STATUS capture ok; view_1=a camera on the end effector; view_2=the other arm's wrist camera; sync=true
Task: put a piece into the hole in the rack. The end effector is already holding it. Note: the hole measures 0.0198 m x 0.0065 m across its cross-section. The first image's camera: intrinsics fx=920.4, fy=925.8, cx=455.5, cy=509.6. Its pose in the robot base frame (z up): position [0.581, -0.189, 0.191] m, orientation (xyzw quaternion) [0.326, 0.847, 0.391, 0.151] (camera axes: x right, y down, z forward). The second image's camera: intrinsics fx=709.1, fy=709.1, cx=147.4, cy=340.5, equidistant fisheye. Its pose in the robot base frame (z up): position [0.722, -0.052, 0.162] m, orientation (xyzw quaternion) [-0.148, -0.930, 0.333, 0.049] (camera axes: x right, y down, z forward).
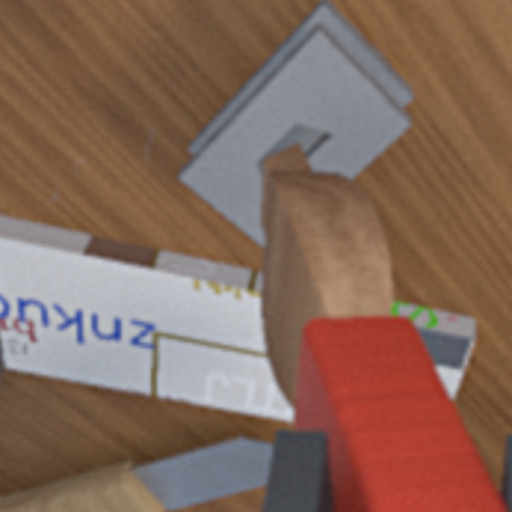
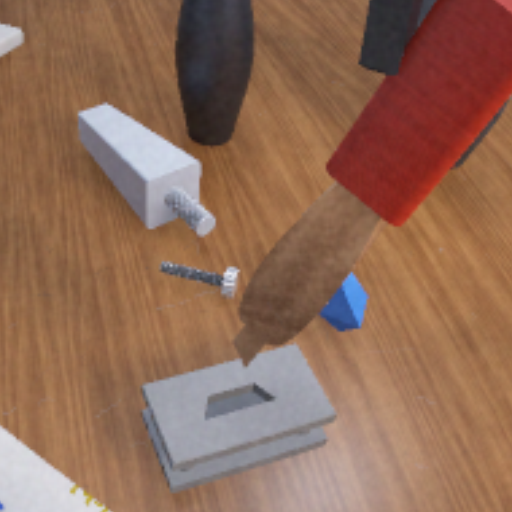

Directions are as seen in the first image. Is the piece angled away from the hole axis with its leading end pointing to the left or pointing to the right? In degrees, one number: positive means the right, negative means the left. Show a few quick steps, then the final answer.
Leading end at (277, 189)
50 mm back along its center line: (344, 353)
If it were straight, that would be at (235, 369)
The difference has a component of 101.6 px to the right
At about 6.79 px/mm, that's 101.6 / 6.79 = 15.0 mm
Its rear end leans asin(15.0 / 50) = 17° that way, so its leading end points to the left
Final answer: -17

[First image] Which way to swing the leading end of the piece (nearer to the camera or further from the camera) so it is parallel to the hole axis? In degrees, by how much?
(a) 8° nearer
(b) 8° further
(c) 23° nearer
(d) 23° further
a

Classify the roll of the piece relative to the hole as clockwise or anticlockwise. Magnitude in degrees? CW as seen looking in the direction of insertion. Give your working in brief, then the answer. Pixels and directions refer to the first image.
Across its leading end, its midline runs from (261, 189) to (293, 190)
Matched to the hole, that would run from (265, 180) to (289, 198)
So it's rolled about 35° anticlockwise
Final answer: 35° anticlockwise

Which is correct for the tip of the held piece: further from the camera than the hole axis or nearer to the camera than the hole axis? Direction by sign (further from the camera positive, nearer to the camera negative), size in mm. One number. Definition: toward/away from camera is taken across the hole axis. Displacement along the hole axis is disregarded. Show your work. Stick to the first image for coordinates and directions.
The first image: leading end at (277, 189), hole at (288, 154)
The second image: leading end at (255, 336), hole at (236, 399)
Let g be the gap along the axis, d the offset away from the first image's camera, and s the offset to the right in the first image
s ≈ -0.4 mm
In the first image it looks 6.5 mm out along the axis: 0.5 g + 0.87 d = 6.5
In the second image it looks 15.1 mm out along the axis: 0.57 g - 0.69 d - 0.44 s = 15.1
Solving: g = 20.8 mm, d = -4.5 mm
Final answer: -4.5
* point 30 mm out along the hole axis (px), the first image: (268, 239)
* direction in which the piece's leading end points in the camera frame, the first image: [-0.32, -0.71, 0.63]
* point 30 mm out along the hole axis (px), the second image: (248, 321)
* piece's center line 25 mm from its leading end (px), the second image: (304, 273)
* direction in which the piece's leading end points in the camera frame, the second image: [-0.30, 0.51, 0.81]
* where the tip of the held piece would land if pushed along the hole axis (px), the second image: (246, 388)
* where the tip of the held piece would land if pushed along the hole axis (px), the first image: (290, 134)
